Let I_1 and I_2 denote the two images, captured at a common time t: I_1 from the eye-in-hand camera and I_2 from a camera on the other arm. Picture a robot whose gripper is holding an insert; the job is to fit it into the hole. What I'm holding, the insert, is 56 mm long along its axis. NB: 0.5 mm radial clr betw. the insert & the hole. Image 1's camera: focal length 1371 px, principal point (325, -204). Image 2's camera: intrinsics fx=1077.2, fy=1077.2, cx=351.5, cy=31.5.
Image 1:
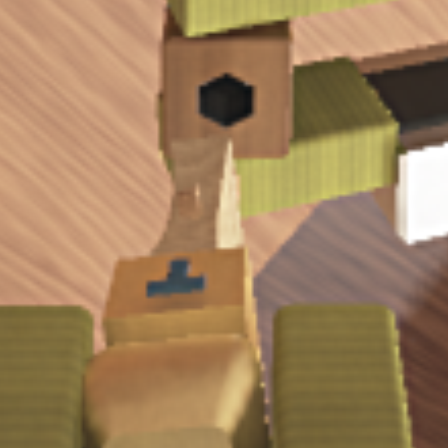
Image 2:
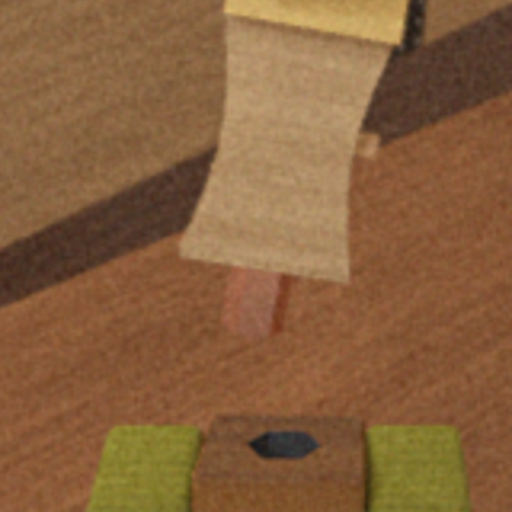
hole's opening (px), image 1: (226, 100)
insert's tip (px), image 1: (213, 183)
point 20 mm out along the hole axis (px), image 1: (223, 196)
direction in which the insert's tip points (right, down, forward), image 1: [-0.02, -0.17, 0.98]
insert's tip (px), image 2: (251, 329)
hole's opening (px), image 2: (284, 444)
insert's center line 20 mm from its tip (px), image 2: (285, 148)
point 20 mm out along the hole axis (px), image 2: (286, 261)
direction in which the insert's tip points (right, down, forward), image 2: [-0.18, 0.98, 0.01]
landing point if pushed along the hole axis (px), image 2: (249, 438)
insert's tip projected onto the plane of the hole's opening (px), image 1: (216, 126)
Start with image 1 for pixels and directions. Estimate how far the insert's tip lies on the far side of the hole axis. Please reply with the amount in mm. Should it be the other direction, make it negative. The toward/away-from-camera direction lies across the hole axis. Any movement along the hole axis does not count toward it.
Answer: 4
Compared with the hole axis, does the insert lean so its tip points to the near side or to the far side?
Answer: far side
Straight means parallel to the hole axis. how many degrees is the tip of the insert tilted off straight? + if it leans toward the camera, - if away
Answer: -10°
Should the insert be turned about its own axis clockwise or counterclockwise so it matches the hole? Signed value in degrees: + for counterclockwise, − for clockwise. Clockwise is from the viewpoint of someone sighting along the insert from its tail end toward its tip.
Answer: -7
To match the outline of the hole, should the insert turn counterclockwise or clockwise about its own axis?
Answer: clockwise
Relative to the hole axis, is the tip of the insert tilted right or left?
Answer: right
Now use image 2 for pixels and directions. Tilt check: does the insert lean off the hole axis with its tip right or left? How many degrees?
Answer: left, 10 degrees
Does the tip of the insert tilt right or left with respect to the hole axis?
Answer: left
